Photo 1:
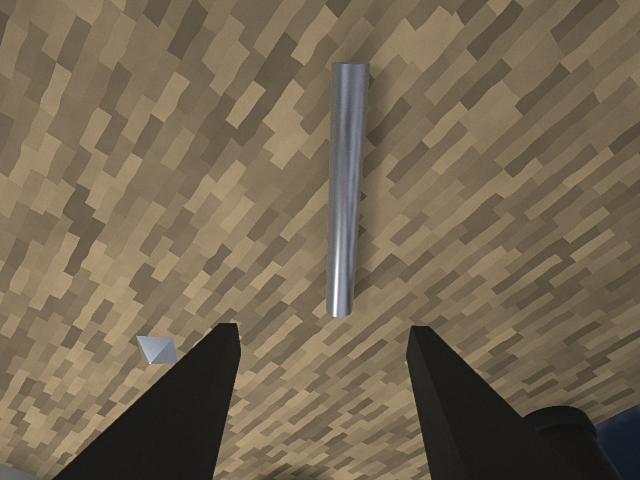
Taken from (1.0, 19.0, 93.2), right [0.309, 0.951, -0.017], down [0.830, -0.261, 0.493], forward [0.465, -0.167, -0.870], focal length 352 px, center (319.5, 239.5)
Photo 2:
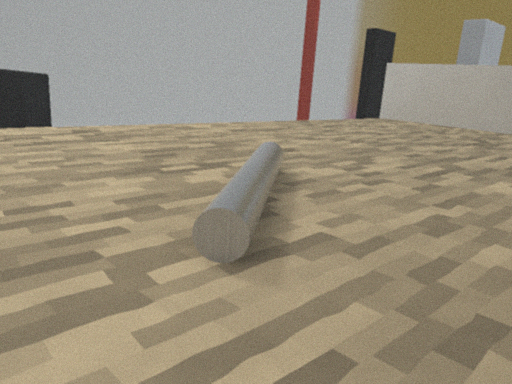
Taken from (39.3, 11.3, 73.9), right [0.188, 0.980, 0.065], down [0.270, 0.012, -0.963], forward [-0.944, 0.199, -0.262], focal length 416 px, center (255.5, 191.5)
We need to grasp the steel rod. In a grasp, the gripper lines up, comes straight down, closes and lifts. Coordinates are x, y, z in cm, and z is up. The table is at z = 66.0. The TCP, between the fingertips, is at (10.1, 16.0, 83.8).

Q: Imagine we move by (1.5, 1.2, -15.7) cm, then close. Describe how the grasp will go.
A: It slips out of the fingers as they lift.

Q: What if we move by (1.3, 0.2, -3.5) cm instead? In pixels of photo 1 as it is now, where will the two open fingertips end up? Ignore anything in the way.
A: (271, 300) and (403, 302)

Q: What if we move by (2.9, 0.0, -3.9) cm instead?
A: (279, 320) and (403, 322)

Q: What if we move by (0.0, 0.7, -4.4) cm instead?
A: (273, 265) and (404, 267)

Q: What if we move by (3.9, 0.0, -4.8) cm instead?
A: (288, 323) and (404, 324)
